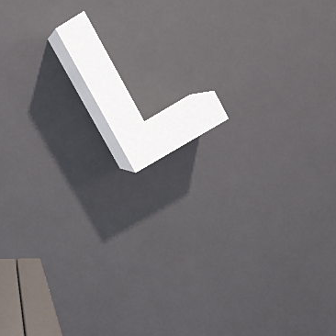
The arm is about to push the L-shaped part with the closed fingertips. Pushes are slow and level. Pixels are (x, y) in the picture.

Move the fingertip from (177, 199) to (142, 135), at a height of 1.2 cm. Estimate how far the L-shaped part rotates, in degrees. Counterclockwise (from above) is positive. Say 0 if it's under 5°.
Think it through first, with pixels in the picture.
In the picture, it goes mostly up.
The center of mass is at (126, 104).
The push's line passes through the center of mass.
Pushing up, through the center of mass, slides it with almost no turn.
Answer: 0
